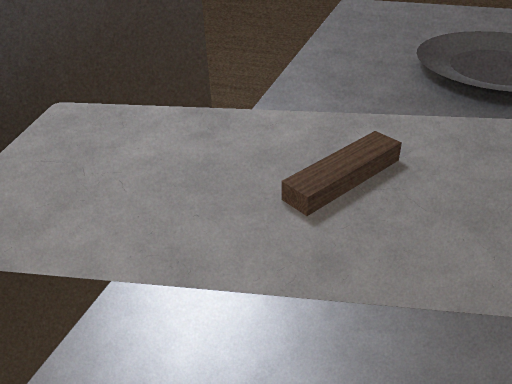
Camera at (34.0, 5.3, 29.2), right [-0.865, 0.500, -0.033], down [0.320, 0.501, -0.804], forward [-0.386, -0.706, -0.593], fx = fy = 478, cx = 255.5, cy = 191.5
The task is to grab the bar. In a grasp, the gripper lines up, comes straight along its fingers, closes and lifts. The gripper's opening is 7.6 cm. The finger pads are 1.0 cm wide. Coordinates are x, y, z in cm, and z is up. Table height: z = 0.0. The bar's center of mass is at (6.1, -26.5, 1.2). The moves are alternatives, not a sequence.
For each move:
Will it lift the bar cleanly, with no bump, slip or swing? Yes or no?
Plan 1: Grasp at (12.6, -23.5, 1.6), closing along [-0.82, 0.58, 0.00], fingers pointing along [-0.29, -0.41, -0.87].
No
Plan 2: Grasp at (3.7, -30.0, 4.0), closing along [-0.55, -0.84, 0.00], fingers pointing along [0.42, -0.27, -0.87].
No
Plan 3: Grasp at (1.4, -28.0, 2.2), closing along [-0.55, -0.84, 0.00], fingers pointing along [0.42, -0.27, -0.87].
No
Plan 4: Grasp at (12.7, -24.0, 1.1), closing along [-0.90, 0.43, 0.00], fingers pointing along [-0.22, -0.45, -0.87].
No
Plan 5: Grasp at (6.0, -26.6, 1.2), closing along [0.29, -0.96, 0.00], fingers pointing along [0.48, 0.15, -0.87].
Yes
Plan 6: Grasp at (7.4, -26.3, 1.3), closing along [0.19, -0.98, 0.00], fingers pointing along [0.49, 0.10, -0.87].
Yes
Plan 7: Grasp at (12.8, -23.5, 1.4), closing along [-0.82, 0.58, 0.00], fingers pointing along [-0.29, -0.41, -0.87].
No
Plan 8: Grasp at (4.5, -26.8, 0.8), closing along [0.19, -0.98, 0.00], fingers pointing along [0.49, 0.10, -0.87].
Yes
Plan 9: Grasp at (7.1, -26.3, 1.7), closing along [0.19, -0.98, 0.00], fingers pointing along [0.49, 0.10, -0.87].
Yes
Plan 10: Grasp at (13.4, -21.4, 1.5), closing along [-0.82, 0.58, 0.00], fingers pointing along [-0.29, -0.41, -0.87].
No
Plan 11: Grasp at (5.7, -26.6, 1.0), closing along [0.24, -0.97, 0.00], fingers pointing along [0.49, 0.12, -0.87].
Yes
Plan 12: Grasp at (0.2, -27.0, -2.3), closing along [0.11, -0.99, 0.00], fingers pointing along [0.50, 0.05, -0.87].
No
